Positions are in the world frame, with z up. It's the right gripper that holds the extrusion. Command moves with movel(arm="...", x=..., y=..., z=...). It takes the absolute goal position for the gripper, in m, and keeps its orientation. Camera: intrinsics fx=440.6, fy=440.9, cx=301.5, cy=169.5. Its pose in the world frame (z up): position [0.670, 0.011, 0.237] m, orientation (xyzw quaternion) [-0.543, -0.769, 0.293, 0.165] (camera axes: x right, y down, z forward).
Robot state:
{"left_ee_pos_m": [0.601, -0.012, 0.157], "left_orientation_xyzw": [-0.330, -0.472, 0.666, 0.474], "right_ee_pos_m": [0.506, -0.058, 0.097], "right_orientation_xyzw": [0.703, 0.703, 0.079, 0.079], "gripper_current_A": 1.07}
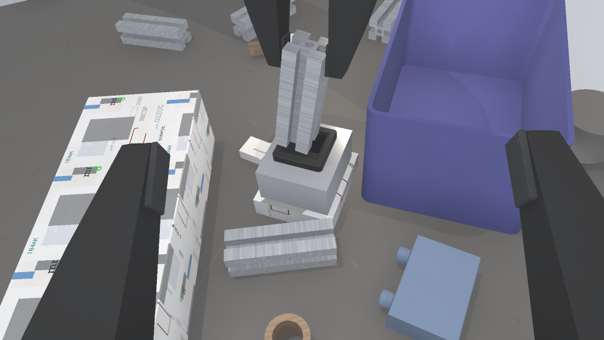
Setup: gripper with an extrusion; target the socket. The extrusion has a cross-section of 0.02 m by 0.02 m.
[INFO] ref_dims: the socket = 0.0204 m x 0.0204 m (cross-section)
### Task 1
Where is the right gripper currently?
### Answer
[0.506, -0.058, 0.097]

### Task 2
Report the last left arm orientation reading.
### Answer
[-0.330, -0.472, 0.666, 0.474]

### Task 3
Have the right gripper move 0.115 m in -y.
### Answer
movel(arm="right", x=0.506, y=-0.173, z=0.097)
